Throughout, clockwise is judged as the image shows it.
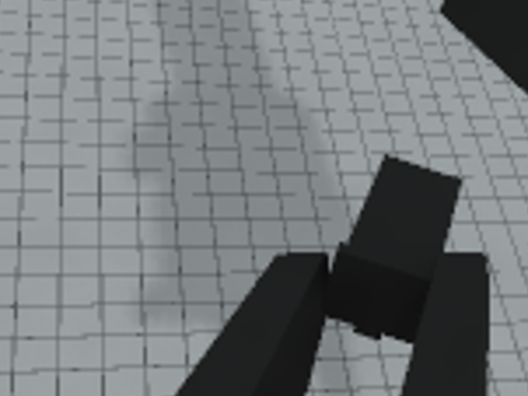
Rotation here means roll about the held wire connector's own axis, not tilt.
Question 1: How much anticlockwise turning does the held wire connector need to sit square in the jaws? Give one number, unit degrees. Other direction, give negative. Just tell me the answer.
20
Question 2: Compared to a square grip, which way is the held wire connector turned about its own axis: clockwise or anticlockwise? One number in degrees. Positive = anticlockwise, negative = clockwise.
-20
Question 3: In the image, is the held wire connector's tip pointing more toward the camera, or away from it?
away
